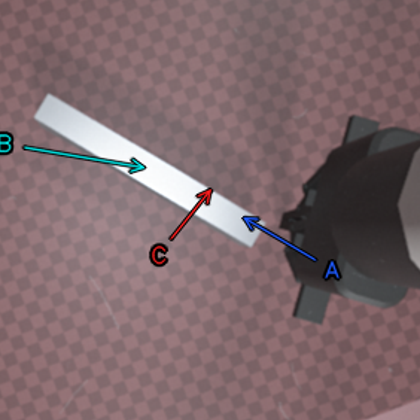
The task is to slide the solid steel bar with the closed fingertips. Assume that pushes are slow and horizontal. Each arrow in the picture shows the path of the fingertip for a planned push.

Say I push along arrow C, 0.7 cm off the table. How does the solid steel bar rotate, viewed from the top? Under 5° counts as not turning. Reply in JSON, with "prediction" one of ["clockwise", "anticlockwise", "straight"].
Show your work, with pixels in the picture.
The push goes from (171, 238) to (210, 190).
In the picture, it goes mostly up.
The center of mass is at (148, 172).
The push's line passes right of the center of mass.
Pushing up, right of the center of mass, turns it counterclockwise.
Answer: {"prediction": "anticlockwise"}
